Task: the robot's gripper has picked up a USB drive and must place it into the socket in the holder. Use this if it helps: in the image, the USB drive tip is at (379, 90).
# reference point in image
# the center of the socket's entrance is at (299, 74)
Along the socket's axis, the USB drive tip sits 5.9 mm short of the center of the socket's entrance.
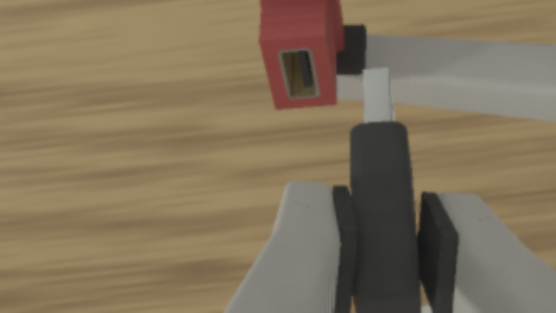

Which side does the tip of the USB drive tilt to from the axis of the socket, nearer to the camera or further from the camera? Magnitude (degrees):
0°
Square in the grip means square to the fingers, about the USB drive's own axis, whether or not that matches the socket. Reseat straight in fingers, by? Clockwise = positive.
+14°
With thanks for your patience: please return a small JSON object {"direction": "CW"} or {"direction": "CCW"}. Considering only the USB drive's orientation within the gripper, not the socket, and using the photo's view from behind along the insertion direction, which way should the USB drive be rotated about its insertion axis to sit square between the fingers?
{"direction": "CW"}
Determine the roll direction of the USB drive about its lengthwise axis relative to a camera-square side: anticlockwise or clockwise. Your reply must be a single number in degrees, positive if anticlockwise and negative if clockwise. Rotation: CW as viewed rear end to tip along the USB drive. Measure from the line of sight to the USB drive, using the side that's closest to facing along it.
+4
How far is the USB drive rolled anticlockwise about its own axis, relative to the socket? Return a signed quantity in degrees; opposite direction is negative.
+1
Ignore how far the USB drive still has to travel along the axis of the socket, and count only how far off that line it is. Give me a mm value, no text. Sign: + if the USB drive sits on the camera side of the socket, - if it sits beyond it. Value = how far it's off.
2.4
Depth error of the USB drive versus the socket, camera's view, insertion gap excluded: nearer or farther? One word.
nearer
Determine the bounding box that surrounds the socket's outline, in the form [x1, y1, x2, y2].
[280, 50, 316, 97]
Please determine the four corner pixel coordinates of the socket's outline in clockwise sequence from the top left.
(280, 52), (308, 50), (316, 94), (290, 97)
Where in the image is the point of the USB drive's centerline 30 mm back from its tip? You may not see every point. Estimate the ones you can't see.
(386, 256)
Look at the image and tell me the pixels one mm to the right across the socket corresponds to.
5.6
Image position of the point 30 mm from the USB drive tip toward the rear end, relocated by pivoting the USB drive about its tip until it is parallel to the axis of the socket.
(390, 255)
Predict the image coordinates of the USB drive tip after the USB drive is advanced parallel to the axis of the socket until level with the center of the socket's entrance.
(377, 63)
